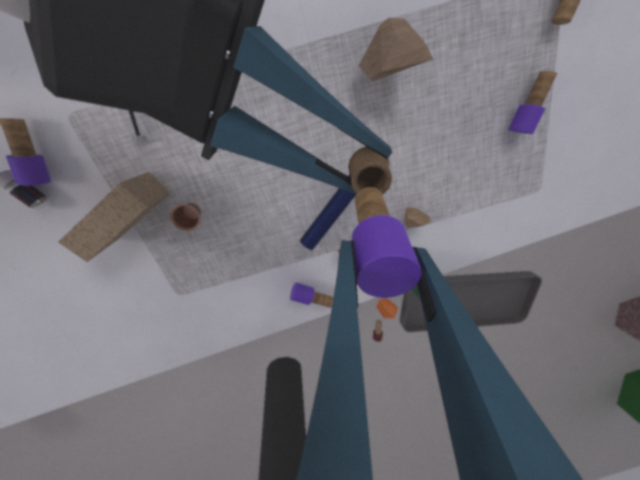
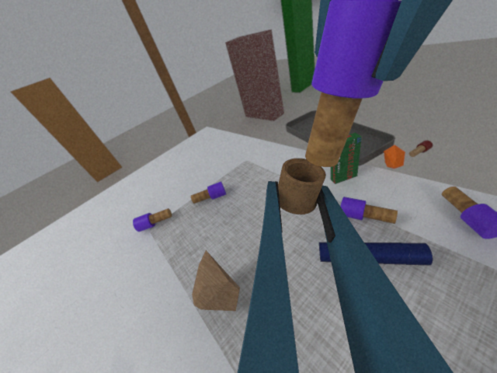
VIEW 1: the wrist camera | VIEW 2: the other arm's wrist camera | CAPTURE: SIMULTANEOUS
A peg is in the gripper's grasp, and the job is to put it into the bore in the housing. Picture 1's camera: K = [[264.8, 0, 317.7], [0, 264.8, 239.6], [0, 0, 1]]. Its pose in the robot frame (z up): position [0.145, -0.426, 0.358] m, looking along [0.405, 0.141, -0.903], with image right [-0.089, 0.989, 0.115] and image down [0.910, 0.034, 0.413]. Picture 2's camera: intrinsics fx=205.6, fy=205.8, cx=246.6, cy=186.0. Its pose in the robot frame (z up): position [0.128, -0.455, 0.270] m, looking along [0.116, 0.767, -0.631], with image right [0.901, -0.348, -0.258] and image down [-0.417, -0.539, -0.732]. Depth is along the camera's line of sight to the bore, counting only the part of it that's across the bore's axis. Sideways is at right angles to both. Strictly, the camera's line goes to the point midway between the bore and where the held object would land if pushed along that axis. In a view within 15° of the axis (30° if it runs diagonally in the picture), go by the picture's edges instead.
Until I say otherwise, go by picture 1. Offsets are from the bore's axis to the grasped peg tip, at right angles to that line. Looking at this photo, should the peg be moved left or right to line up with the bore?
It should be moved right.

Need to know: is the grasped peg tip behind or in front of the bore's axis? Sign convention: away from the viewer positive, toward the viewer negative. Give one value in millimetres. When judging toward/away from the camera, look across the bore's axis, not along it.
9

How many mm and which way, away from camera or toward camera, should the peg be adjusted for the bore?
9 mm toward the camera.

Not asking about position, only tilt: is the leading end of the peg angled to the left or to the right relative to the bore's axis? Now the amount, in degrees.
2° left
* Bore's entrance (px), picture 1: [371, 181]
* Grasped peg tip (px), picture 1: [368, 200]
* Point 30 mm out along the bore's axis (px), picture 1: [377, 207]
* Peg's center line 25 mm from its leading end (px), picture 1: [374, 222]
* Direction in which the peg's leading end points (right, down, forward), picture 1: [0.01, -0.64, 0.77]
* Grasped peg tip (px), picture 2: [321, 157]
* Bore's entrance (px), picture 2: [303, 169]
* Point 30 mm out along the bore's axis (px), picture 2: [319, 121]
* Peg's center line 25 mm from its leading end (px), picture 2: [334, 115]
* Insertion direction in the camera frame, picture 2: [-0.07, 0.75, 0.66]
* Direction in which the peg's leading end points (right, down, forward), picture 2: [-0.04, 0.76, 0.65]
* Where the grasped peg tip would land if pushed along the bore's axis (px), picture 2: [317, 167]
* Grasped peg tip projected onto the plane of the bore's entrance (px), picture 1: [367, 194]

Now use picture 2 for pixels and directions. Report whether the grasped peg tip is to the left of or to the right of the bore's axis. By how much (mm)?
7 mm right

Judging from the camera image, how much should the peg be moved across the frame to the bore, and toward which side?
7 mm toward the left
